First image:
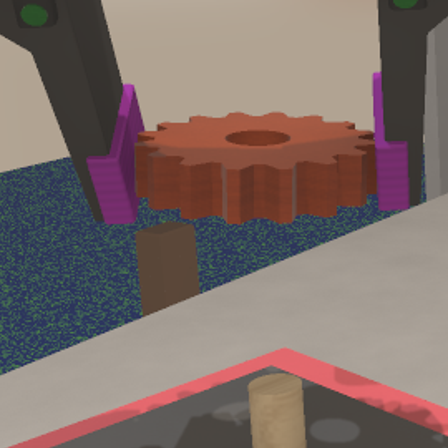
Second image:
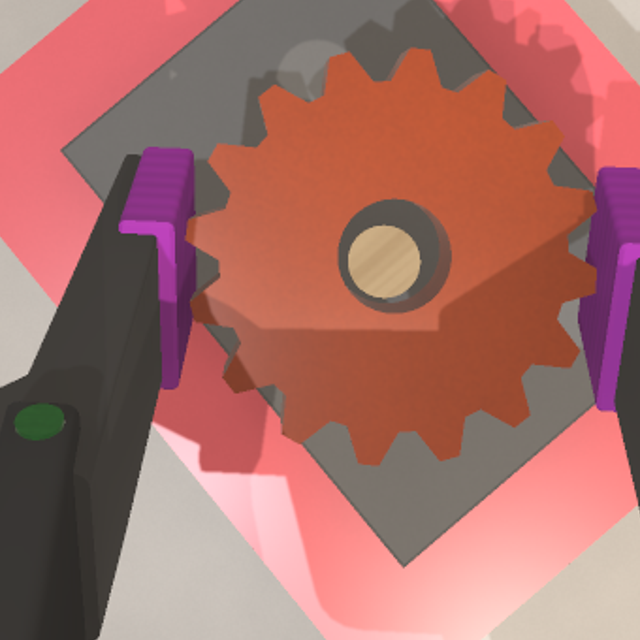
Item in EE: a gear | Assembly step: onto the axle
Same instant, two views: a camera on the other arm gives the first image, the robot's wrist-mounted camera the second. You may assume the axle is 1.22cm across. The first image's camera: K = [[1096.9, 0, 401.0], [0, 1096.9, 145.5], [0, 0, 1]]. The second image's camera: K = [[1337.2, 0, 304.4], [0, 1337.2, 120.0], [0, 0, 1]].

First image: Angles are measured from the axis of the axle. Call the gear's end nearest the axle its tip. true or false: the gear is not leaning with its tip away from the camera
false

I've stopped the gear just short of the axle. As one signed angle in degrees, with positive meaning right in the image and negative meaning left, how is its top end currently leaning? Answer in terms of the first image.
3.7°

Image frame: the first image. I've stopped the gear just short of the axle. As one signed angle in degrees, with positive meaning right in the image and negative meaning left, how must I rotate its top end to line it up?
-3.7°

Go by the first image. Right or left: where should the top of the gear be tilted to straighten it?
left

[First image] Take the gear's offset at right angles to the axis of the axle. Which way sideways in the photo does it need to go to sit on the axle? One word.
right

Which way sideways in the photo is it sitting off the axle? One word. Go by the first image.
left

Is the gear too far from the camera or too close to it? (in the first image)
Too far from the camera, by 3 mm.

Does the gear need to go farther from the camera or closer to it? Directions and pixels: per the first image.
Closer to the camera, by 3 mm.

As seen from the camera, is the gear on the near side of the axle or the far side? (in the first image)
far
